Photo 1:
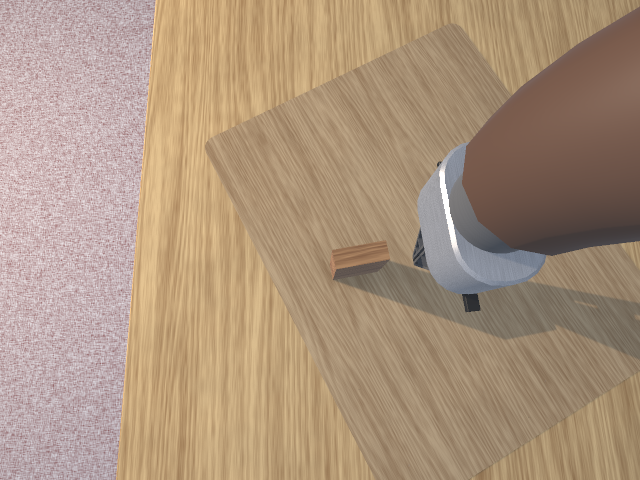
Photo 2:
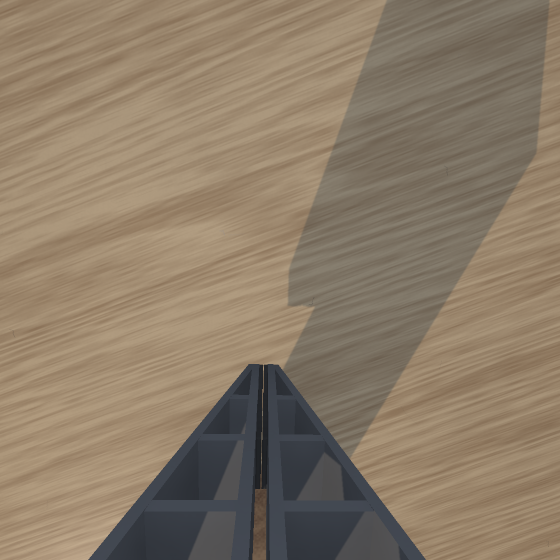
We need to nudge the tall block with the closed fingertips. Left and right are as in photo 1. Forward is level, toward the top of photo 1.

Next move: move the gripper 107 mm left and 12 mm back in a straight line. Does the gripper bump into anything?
Yes
